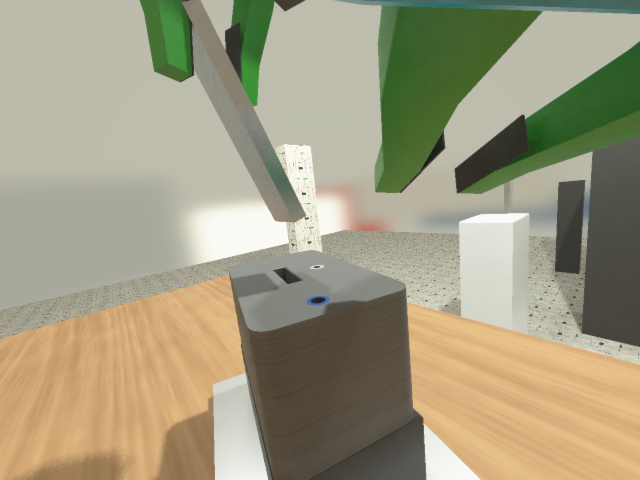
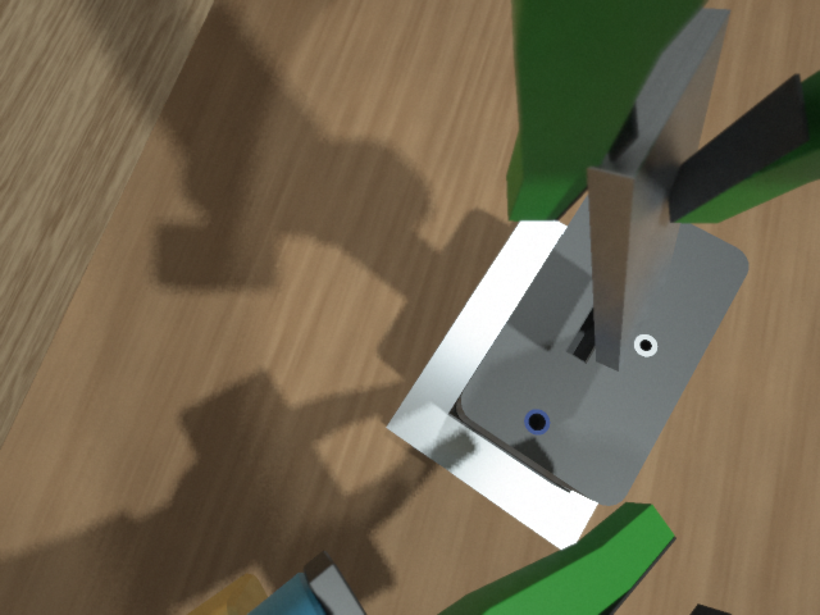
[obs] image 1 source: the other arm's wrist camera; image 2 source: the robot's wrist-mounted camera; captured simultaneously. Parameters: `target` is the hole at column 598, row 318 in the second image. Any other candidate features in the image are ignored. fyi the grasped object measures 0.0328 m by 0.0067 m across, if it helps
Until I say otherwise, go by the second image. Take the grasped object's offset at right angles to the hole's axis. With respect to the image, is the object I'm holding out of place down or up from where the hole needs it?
down
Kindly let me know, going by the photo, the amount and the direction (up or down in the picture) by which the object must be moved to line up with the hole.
Up, 8 mm
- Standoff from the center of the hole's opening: 30 mm
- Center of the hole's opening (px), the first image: (286, 274)
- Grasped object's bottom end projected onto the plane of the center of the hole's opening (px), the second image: (600, 338)
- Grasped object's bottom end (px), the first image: (289, 219)
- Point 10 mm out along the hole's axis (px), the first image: (283, 256)
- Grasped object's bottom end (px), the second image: (631, 320)
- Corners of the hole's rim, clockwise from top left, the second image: (611, 276), (630, 286), (585, 361), (567, 350)
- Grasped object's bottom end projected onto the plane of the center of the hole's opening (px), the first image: (296, 275)
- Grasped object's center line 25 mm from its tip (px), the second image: (636, 282)
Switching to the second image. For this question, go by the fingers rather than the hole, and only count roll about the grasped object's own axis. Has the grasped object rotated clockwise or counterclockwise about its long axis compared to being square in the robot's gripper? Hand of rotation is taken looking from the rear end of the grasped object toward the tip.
Clockwise
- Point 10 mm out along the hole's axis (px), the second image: (608, 311)
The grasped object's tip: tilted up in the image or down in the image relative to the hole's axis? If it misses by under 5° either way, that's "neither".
Down
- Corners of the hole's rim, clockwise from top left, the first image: (272, 269), (284, 266), (302, 280), (288, 283)
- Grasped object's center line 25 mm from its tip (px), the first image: (265, 173)
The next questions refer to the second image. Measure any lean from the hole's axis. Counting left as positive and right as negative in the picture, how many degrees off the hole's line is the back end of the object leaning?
16.5°
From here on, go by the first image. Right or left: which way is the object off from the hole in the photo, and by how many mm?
Right, 5 mm
